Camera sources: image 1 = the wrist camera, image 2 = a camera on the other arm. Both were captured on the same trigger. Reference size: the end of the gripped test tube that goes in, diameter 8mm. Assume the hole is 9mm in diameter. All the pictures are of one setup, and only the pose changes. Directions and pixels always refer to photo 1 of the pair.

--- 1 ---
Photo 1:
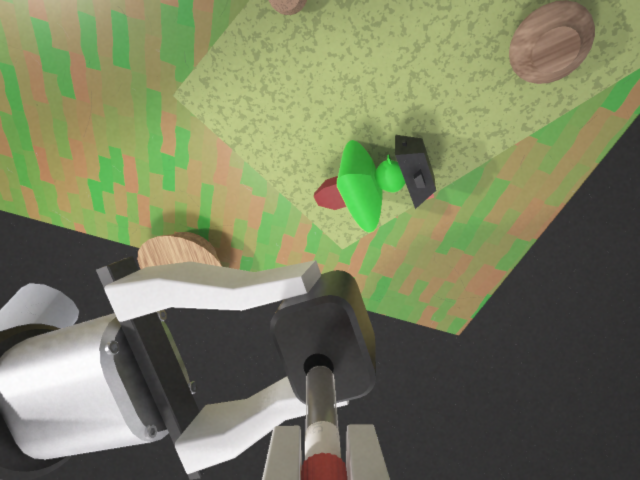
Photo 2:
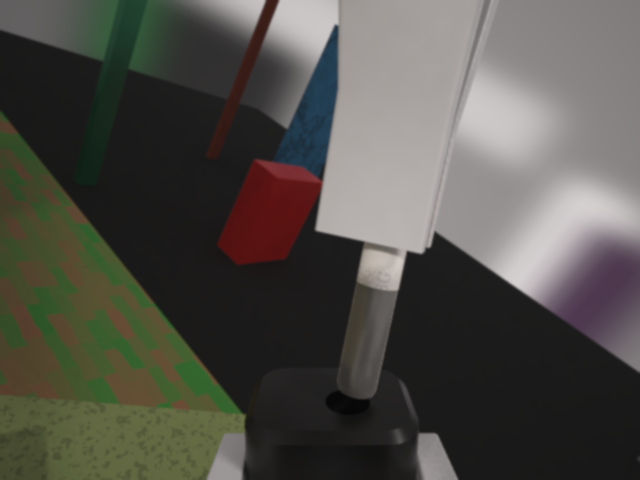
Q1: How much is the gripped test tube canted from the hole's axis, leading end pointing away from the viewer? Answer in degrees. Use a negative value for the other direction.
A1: -7
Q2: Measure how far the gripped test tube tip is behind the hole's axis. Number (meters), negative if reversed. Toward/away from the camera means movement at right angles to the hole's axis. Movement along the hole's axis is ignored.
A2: 0.0012
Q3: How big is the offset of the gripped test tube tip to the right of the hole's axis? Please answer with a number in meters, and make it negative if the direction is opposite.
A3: 0.0010
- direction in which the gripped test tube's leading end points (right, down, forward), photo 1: [-0.02, -0.35, 0.94]
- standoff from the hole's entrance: 0.0024 m

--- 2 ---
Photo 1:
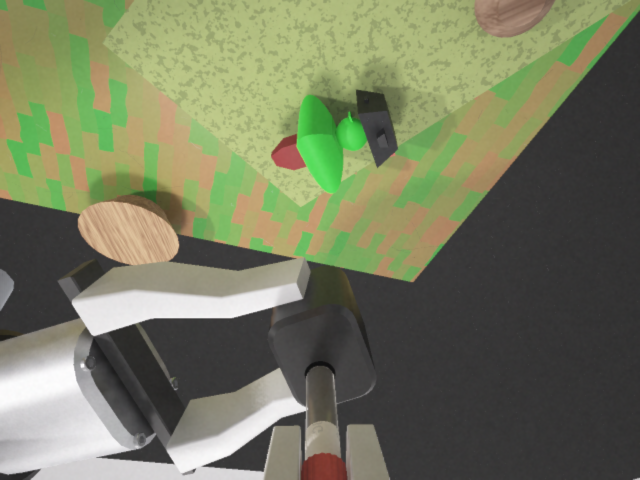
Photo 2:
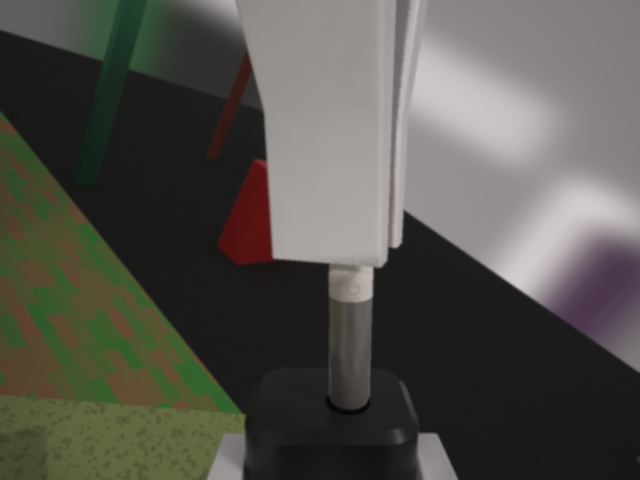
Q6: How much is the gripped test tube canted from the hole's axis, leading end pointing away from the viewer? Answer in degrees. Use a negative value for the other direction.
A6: 0
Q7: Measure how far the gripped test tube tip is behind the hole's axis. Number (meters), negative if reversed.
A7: 0.0003
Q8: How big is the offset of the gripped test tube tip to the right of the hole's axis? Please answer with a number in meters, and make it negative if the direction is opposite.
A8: 0.0000
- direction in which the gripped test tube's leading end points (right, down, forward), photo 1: [-0.02, -0.35, 0.94]
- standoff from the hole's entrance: 0.0006 m

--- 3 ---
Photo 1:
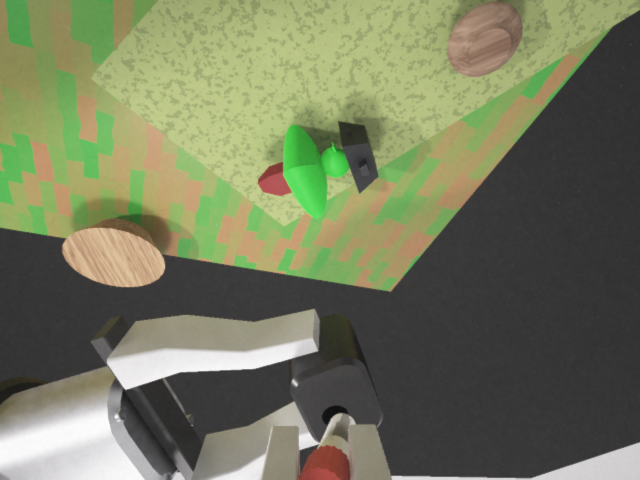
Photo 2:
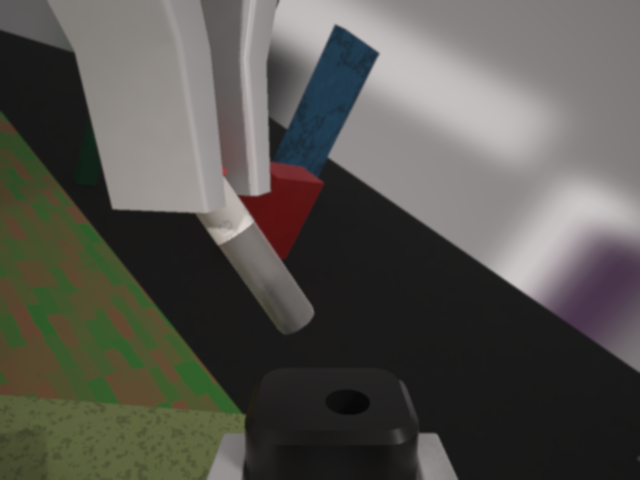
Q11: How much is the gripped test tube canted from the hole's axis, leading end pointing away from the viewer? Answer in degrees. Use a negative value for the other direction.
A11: 31
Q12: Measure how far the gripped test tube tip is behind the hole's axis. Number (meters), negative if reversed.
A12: -0.0103
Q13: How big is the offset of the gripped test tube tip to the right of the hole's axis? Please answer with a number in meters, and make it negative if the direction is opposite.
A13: 0.0017
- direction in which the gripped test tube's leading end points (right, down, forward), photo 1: [0.15, 0.14, 0.98]
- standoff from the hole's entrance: 0.0154 m

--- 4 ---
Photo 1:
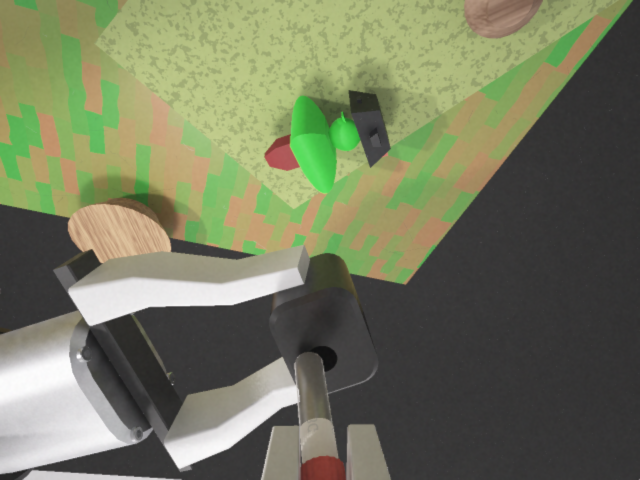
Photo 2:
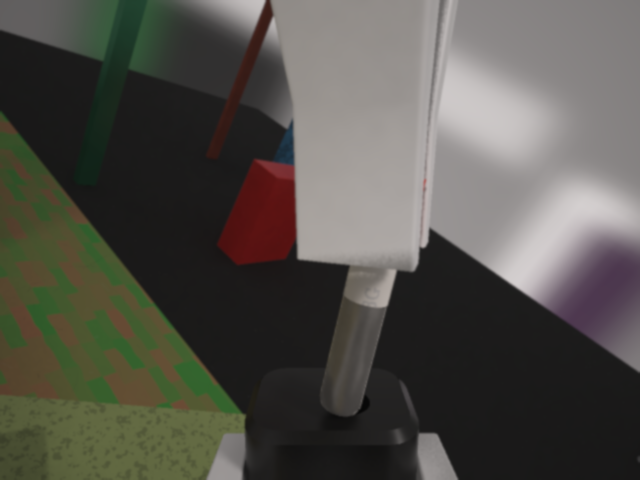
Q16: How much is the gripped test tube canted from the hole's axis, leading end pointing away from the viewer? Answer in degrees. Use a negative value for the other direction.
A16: -12
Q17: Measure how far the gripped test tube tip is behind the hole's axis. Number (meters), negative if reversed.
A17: -0.0008
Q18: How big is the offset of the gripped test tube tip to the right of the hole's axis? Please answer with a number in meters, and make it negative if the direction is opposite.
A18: -0.0039
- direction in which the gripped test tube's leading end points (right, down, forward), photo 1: [-0.12, -0.51, 0.85]
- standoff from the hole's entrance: 0.0017 m

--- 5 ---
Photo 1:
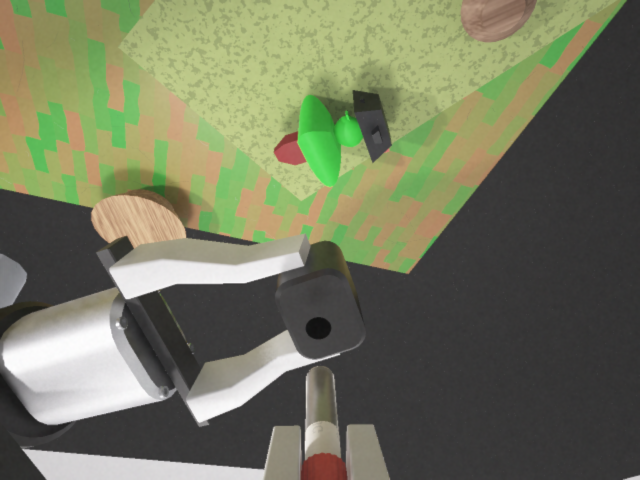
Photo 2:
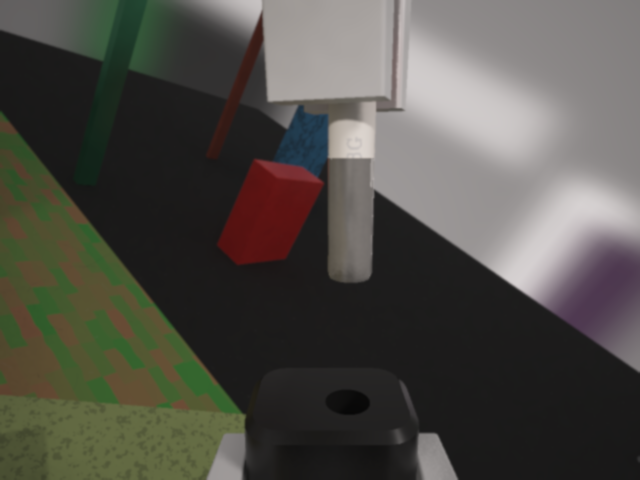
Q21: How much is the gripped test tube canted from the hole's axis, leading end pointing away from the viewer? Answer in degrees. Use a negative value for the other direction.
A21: 0
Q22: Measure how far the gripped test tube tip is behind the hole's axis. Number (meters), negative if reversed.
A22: 0.0000
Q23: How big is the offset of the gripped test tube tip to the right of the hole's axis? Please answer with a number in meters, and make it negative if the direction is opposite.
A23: 0.0000
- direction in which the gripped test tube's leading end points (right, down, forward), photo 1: [-0.02, -0.35, 0.94]
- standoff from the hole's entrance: 0.0259 m
